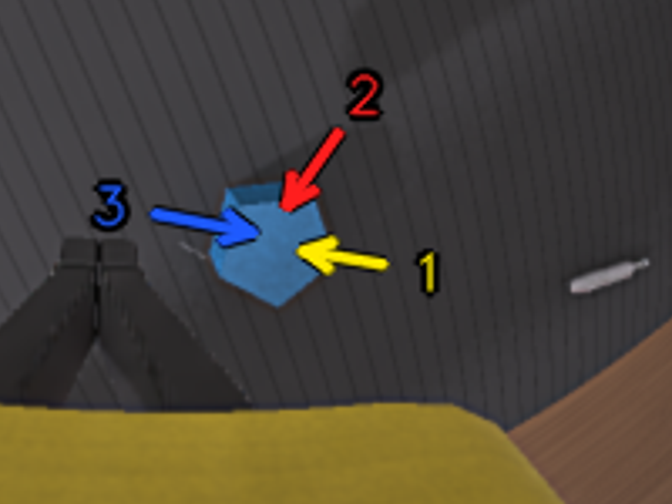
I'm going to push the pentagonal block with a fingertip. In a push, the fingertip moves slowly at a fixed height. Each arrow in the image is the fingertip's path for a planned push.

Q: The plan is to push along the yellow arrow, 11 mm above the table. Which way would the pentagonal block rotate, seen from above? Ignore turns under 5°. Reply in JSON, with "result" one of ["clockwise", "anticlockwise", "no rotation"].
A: {"result": "no rotation"}

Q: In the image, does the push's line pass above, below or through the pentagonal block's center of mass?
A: Through it

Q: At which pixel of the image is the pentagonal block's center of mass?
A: (270, 239)

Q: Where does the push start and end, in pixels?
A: From (382, 264) to (304, 250)
